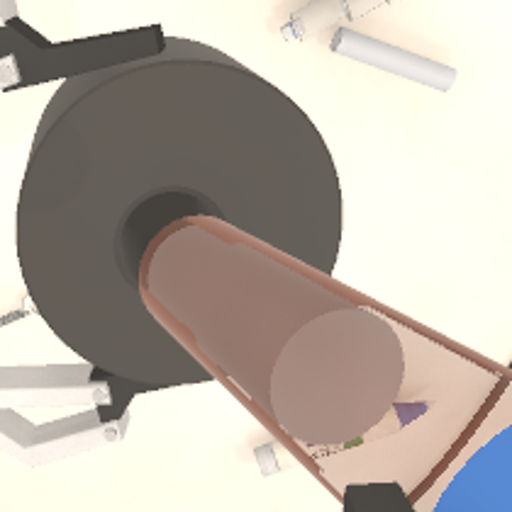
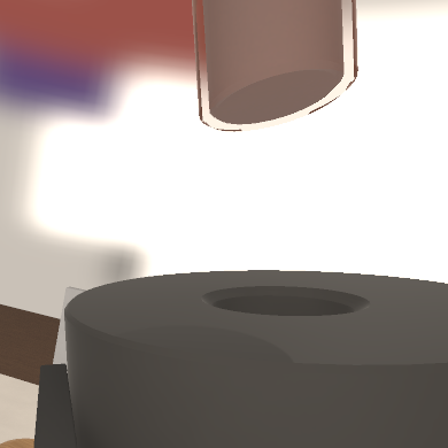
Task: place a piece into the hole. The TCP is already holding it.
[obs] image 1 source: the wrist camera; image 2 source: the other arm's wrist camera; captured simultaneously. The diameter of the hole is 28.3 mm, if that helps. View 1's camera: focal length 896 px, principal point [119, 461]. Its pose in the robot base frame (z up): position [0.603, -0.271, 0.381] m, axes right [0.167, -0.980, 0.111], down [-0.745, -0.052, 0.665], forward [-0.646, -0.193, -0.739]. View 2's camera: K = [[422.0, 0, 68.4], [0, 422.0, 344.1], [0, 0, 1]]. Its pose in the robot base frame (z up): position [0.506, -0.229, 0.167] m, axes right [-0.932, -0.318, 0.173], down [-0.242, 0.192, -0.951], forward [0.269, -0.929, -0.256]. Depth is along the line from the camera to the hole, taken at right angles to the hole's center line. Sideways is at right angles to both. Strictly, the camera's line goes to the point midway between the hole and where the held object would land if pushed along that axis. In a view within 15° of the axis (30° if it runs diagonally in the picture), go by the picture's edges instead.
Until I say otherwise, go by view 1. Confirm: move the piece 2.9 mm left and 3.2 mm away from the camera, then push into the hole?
No. Tilt the piece's back end 12.2° left, pivoting on its tip. Then make that move, and push it straight in.
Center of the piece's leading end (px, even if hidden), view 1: [193, 273]
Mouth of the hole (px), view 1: [171, 245]
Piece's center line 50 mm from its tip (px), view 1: [275, 333]
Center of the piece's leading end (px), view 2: [272, 104]
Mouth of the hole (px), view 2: [279, 298]
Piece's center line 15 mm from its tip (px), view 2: [269, 23]
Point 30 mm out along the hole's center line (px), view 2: [293, 147]
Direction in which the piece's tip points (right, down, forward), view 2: [0.09, 0.99, 0.09]
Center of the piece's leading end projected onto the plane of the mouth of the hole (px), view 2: [257, 297]
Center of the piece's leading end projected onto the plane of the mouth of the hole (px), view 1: [178, 230]
